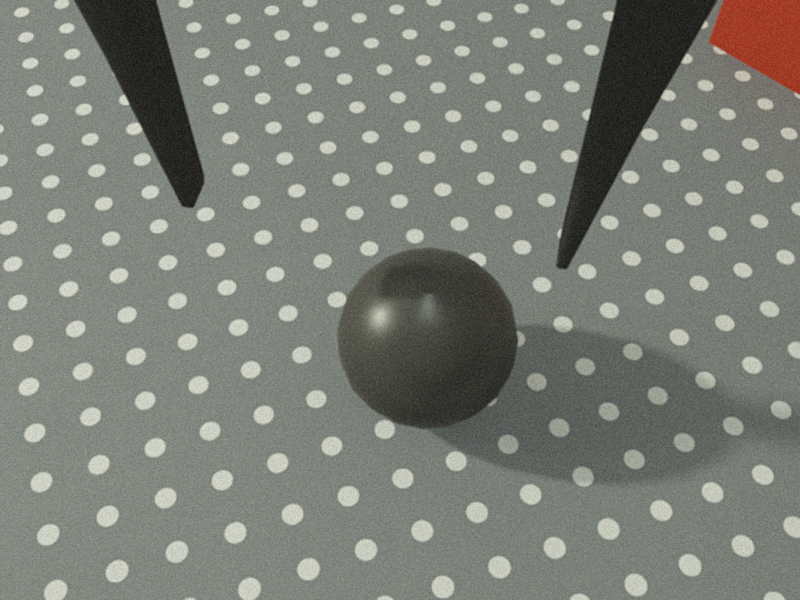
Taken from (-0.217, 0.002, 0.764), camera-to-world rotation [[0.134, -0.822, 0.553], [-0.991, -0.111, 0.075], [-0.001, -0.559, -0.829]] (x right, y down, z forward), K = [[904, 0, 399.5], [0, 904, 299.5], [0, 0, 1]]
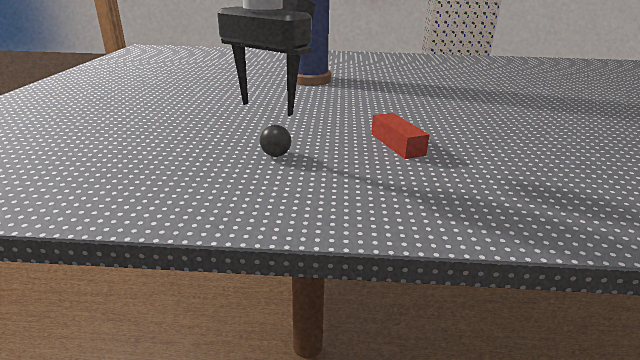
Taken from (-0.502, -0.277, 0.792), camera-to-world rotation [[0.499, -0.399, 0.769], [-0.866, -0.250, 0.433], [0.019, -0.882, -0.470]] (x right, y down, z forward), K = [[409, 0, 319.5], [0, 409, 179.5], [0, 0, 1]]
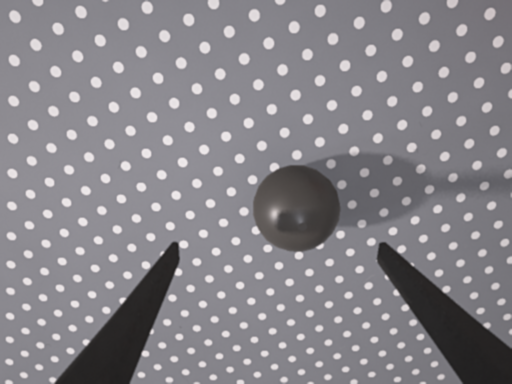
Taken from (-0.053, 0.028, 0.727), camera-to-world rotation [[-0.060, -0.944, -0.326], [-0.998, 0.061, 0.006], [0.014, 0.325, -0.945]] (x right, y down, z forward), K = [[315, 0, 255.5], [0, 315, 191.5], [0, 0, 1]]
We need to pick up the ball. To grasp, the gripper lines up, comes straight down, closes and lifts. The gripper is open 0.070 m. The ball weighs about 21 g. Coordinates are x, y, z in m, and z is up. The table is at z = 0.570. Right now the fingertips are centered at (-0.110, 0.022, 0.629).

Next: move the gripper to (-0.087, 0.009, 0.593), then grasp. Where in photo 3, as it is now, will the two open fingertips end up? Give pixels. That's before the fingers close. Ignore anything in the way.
(218, 161) and (377, 162)

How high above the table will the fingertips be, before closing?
0.023 m

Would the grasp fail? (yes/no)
yes

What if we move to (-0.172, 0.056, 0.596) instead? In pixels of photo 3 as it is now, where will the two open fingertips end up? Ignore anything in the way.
(142, 329) and (278, 329)

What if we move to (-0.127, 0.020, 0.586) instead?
(206, 238) and (345, 238)

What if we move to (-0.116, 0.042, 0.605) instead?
(147, 237) and (309, 238)
